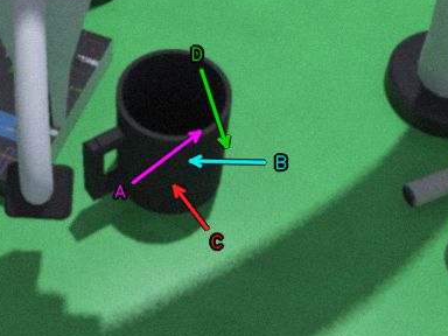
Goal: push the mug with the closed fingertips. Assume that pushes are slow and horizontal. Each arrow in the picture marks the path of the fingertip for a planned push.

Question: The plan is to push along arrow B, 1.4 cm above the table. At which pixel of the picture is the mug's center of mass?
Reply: (163, 142)

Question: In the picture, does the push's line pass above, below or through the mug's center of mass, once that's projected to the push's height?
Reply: Through it

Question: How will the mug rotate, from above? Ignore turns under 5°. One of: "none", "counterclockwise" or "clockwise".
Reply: none
